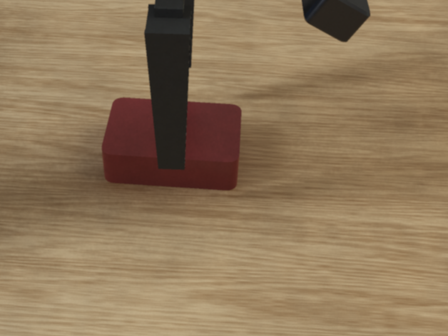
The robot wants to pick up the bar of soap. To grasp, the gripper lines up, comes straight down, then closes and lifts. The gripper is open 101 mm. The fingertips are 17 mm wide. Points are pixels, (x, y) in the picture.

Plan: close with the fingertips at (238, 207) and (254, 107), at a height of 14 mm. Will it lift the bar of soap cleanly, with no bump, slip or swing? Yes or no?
No
